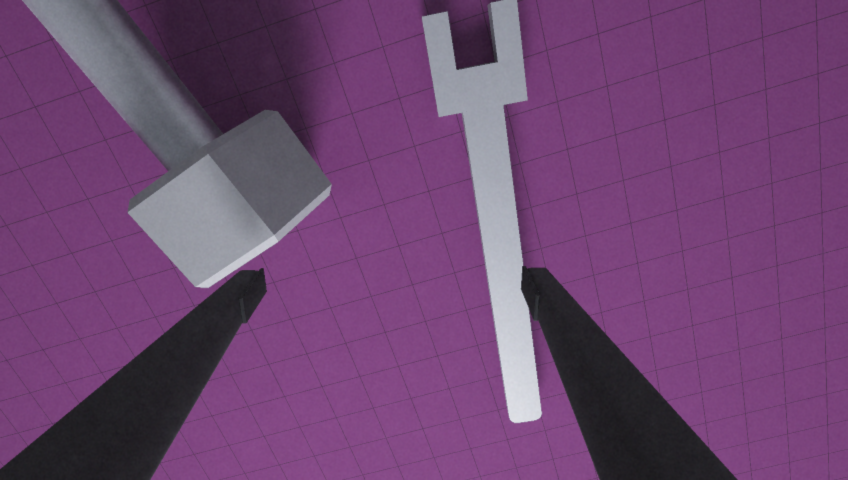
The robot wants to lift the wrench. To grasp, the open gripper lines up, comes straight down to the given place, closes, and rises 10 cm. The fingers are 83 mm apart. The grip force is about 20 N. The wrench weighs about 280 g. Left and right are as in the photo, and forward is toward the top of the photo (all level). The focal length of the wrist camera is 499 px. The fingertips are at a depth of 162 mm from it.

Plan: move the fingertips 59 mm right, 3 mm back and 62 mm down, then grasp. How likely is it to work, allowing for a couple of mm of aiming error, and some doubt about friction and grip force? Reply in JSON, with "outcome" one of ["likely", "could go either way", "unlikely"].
{"outcome": "likely"}

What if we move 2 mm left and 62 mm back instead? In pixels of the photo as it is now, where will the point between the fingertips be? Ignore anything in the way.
(391, 432)
